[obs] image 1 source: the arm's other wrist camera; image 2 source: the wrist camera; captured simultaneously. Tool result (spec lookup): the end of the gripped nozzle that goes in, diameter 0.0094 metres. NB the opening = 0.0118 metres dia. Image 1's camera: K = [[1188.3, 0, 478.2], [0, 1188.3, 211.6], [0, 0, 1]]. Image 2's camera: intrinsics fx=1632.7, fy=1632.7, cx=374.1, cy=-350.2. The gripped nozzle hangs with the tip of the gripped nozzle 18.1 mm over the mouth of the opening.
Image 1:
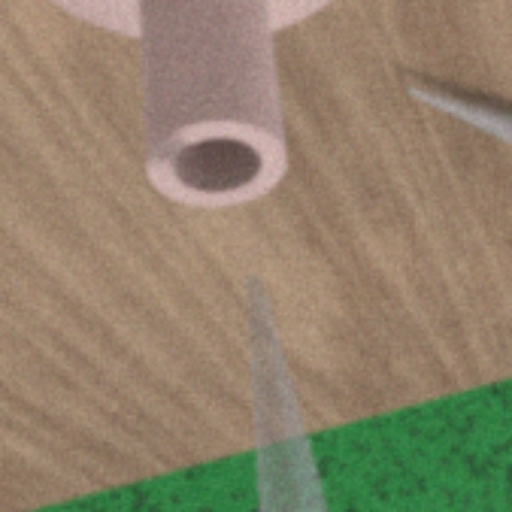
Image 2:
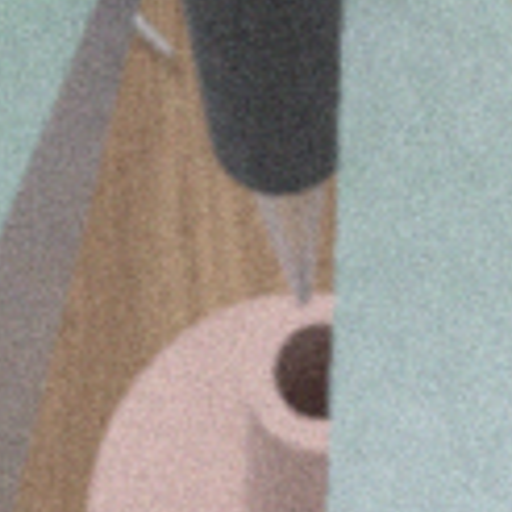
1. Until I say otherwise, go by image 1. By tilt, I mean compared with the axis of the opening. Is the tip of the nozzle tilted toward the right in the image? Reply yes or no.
no
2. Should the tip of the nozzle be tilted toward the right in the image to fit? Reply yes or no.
yes
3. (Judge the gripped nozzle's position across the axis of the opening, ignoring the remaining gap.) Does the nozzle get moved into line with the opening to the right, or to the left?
left
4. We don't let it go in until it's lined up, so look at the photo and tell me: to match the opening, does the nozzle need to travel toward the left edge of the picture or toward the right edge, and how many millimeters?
Toward the left edge, 3 mm
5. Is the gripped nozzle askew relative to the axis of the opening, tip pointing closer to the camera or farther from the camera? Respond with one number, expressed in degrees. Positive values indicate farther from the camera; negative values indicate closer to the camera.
+5
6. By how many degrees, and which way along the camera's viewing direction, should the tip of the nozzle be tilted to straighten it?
5° toward the camera
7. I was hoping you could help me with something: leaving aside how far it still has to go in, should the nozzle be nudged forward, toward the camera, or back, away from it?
forward
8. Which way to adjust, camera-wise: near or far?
Near.
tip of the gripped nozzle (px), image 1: [253, 279]
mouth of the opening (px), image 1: [217, 165]
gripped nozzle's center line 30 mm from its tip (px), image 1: [289, 487]
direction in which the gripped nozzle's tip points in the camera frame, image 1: [-0.25, -0.74, 0.62]
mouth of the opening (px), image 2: [321, 370]
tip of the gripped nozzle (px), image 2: [302, 298]
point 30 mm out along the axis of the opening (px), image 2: [332, 268]
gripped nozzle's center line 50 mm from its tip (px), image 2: [281, 117]
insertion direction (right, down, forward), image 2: [-0.07, 0.69, 0.72]
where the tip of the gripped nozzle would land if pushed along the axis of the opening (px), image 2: [297, 357]
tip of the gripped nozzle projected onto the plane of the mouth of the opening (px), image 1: [242, 168]
